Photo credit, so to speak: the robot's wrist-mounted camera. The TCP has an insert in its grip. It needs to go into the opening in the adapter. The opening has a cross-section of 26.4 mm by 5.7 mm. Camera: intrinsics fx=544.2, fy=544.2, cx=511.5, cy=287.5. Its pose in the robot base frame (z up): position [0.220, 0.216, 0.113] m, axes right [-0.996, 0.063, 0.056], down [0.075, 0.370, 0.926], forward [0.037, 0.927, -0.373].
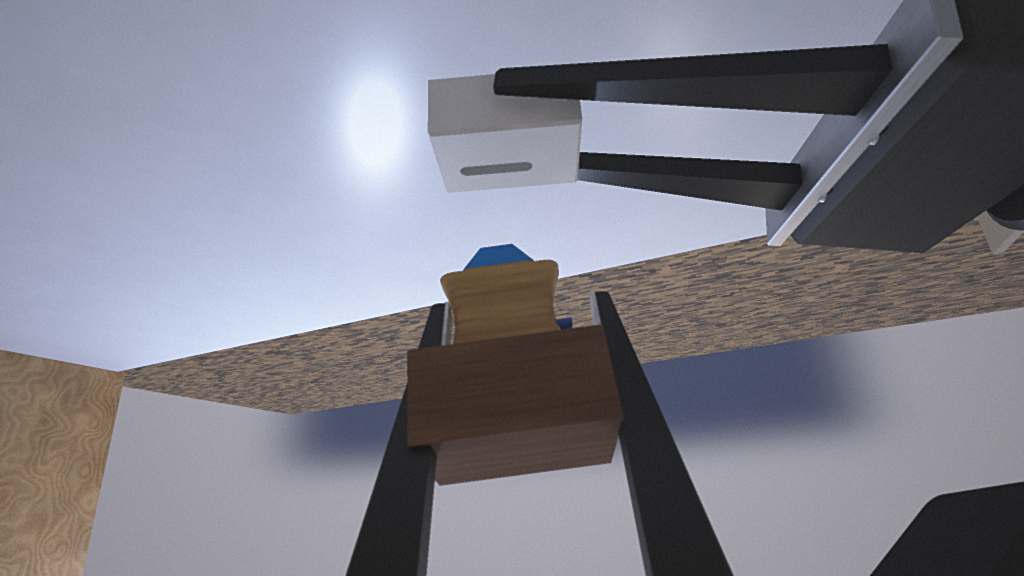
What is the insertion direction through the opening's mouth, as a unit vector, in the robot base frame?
[0.00, 0.01, -1.00]
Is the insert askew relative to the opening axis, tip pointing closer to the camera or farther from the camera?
farther
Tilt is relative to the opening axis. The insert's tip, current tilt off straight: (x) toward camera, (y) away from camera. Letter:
y
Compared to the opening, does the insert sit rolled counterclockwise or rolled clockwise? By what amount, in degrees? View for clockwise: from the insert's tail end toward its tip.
0°
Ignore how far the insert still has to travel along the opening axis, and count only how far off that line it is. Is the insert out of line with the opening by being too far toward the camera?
No
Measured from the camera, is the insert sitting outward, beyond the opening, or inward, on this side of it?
Outward
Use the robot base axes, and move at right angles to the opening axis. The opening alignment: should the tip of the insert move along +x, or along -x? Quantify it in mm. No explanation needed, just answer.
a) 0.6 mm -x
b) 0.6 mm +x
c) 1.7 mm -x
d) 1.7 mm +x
c
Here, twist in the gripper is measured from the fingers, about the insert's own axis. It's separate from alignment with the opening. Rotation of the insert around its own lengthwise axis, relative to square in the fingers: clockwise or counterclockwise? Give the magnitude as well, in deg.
0°
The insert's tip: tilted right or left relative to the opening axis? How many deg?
left, 3°
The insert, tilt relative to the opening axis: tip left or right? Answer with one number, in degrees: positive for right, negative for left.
-3
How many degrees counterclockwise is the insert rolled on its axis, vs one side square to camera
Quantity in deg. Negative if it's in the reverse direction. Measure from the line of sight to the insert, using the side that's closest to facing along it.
2
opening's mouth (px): (496, 169)
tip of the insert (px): (496, 247)
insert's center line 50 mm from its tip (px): (511, 378)
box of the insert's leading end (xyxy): [479, 243, 513, 250]
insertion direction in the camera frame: [-0.06, -0.92, 0.38]
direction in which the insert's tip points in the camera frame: [-0.11, -0.83, 0.54]
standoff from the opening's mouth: 29.2 mm
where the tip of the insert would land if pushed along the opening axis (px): (492, 176)
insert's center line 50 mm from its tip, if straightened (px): (503, 388)
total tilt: 11°
